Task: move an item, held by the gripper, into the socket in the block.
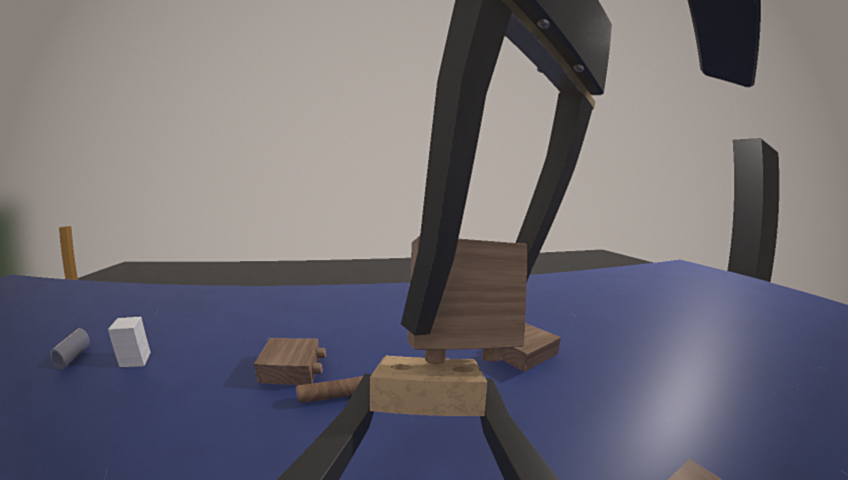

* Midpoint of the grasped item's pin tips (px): (464, 361)
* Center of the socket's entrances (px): (432, 368)
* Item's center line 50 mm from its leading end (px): (469, 245)
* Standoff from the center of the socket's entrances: 3.0 mm
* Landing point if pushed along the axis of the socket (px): (464, 367)
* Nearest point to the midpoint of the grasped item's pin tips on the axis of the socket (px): (432, 361)
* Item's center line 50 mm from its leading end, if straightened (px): (469, 245)
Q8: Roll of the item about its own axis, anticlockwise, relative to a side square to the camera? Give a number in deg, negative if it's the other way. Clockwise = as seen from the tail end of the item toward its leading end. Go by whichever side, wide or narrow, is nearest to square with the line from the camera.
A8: 19
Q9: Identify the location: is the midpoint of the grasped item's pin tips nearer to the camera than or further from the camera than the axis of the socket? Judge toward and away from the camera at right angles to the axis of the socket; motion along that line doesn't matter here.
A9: Further
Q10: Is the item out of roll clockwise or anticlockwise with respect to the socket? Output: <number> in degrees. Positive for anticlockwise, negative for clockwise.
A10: 13
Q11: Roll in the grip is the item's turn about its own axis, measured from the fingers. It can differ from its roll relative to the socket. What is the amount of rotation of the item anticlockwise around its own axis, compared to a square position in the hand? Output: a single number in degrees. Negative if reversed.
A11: -31
